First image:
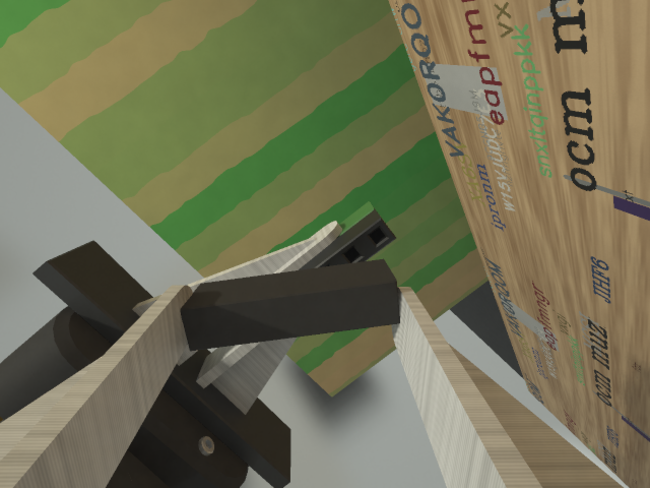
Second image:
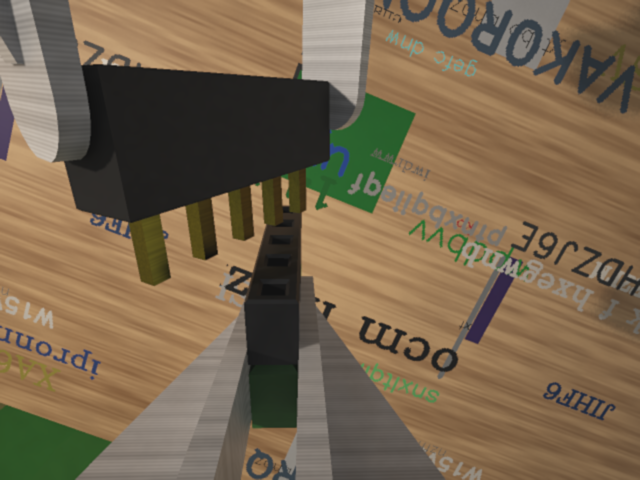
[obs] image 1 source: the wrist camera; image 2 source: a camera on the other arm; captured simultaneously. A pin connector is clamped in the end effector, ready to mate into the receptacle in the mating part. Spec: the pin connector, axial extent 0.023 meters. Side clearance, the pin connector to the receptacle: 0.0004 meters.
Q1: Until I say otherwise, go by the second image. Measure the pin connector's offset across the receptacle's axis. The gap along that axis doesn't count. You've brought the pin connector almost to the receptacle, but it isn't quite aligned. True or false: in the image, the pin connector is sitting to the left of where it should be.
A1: True

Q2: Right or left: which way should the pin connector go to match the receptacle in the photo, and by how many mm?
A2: Right, 6.1 mm

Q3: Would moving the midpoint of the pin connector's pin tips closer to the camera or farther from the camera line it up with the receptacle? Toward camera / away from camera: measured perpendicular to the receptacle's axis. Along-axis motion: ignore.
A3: Farther

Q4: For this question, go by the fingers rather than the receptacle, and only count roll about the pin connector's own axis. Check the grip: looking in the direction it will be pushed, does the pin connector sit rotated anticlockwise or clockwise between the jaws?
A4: It sits rotated anticlockwise between the jaws.

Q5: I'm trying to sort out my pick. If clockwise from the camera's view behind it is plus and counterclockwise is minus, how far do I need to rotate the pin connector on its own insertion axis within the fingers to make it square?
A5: 9°

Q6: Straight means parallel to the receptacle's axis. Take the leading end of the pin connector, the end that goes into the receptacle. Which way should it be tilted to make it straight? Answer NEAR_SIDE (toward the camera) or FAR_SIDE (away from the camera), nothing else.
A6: FAR_SIDE

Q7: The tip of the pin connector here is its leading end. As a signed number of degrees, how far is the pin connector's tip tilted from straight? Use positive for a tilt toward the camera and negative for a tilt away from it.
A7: +2°

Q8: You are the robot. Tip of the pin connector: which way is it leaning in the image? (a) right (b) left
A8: a

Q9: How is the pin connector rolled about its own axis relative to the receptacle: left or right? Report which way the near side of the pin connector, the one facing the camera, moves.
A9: Left

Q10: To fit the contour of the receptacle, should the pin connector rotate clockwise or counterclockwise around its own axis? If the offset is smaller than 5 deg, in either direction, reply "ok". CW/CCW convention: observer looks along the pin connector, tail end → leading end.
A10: Counterclockwise
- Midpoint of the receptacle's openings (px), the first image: (328, 274)
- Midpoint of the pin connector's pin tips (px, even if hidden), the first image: (297, 275)
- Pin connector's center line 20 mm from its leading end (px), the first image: (292, 310)
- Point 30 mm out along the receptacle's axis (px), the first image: (332, 337)
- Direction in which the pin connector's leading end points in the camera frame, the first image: [-0.02, -0.25, 0.97]
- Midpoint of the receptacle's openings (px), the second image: (281, 239)
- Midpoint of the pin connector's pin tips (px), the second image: (243, 237)
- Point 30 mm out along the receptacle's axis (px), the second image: (277, 45)
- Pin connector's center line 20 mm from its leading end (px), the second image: (231, 100)
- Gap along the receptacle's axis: 2.7 mm
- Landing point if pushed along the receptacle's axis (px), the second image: (244, 253)
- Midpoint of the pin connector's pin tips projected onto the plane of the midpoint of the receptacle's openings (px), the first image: (297, 271)
